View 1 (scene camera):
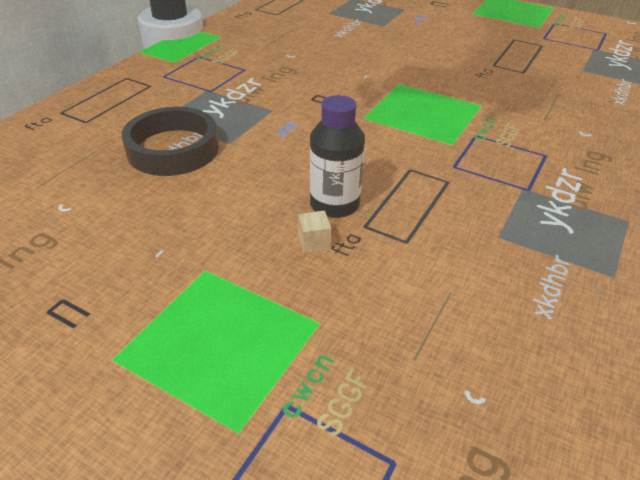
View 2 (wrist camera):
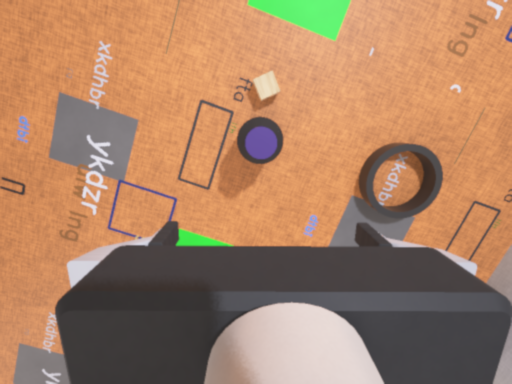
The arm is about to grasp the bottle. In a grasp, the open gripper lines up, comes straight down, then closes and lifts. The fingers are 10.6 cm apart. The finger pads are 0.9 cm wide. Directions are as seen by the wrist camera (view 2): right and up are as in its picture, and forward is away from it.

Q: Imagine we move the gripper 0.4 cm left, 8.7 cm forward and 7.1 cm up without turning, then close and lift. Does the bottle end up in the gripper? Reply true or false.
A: true
